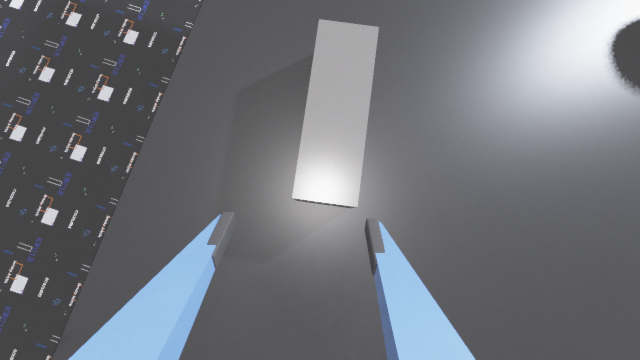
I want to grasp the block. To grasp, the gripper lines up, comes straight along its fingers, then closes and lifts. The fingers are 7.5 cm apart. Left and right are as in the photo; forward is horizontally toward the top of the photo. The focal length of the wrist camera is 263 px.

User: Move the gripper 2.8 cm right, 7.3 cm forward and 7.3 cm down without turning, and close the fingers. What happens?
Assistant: It's held firmly, and lifts cleanly.
